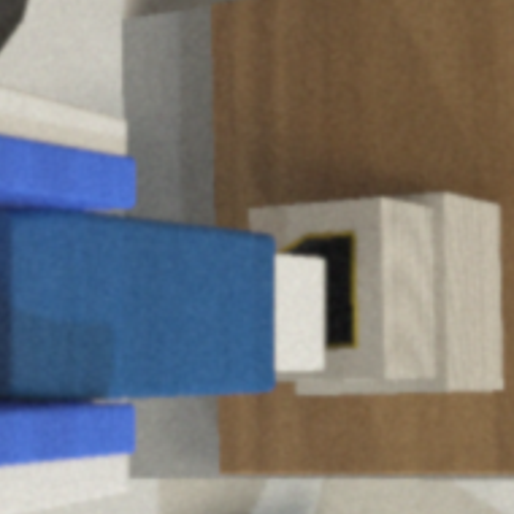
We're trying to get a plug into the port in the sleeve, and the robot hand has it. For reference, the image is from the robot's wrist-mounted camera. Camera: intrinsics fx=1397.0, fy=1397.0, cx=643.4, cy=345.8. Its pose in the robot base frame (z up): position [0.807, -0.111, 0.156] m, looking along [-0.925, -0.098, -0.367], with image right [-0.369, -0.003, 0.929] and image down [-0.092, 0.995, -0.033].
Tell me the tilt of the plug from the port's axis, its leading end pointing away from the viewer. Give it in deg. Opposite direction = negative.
+0.1
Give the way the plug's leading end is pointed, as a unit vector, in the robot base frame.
[-1.00, -0.09, 0.00]
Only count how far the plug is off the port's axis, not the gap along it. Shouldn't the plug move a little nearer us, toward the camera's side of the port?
Yes
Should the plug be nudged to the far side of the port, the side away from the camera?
No
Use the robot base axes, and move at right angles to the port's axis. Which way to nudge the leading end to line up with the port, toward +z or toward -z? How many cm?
0.20 cm +z
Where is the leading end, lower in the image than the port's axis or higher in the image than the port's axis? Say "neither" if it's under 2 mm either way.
Lower
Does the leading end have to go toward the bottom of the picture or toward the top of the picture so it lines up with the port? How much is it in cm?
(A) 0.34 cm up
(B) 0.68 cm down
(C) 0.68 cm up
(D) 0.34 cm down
A
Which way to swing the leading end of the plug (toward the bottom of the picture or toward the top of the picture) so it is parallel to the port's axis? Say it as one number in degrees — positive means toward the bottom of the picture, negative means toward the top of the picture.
+0.8
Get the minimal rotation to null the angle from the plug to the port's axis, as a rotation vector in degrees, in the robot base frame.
[0, 0, -1]
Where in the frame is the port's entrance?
[315, 291]
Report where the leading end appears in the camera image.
[286, 315]
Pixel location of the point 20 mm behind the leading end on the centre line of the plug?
[183, 311]
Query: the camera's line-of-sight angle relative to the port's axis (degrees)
34.9
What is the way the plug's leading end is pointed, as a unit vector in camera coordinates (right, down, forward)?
[0.37, 0.00, 0.93]
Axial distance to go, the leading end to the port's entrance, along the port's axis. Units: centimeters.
0.37 cm
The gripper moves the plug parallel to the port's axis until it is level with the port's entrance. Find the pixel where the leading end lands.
[303, 315]
